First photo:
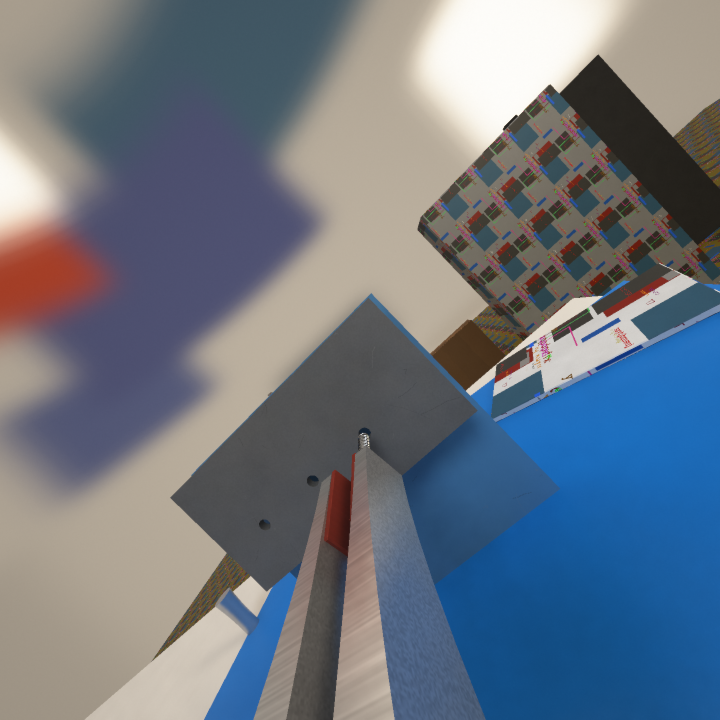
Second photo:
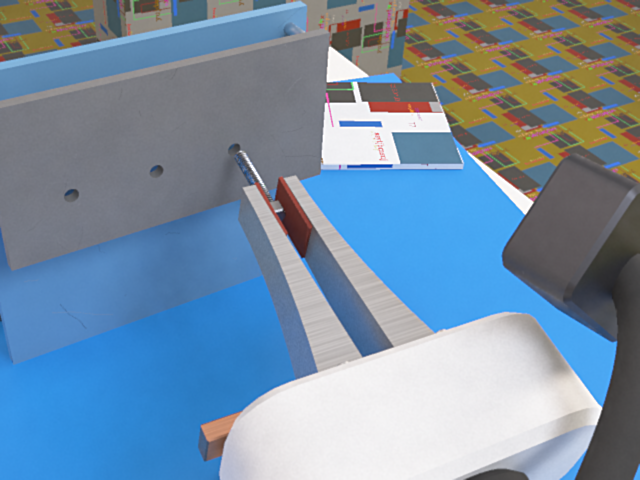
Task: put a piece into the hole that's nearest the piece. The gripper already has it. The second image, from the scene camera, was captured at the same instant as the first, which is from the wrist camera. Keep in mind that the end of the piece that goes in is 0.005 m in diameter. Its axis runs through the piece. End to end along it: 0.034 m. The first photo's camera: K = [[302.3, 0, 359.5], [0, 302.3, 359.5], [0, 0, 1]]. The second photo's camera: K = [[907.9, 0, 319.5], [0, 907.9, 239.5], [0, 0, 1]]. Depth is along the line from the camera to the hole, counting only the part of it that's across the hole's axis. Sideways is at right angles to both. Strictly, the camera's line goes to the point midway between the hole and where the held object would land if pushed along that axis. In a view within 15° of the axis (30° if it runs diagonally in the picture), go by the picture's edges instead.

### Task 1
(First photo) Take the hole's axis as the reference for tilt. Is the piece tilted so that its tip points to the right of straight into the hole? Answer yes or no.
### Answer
no
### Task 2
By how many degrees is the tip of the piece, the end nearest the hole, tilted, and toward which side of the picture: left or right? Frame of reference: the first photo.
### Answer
7° to the left
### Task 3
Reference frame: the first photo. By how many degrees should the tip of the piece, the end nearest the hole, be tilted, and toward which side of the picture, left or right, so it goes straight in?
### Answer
7° to the right
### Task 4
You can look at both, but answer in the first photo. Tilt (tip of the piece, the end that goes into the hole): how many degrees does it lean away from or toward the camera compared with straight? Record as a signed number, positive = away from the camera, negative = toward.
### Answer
-12°
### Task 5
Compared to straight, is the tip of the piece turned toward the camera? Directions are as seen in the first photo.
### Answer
Yes
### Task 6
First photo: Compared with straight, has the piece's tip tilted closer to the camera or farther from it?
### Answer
Closer to the camera.
